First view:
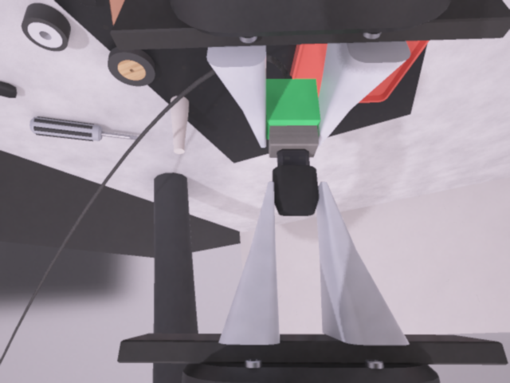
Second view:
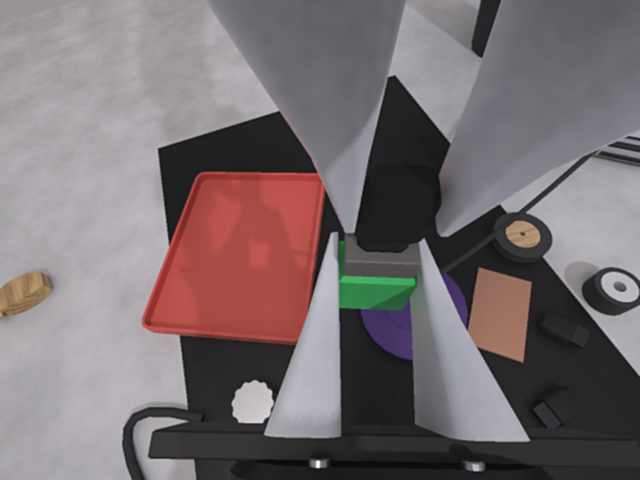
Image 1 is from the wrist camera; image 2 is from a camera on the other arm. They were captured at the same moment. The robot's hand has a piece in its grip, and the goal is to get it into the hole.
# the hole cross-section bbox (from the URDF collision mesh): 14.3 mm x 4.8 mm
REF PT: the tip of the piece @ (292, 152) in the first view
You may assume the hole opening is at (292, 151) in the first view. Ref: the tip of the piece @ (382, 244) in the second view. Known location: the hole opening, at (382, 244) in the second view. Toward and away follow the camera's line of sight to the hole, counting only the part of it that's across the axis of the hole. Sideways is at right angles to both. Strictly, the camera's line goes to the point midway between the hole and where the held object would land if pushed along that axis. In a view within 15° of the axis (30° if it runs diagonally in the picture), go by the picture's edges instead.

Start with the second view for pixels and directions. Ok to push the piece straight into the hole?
Yes. It's lined up and straight, so slide it straight in.
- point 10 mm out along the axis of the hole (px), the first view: (294, 172)
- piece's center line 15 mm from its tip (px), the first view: (294, 182)
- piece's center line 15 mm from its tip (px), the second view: (392, 214)
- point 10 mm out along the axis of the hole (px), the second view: (388, 225)
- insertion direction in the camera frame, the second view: [0.01, 0.49, 0.87]
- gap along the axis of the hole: 0 mm
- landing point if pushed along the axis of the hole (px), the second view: (382, 244)
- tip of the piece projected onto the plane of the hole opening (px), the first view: (292, 151)
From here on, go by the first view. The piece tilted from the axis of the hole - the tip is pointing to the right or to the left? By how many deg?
0°
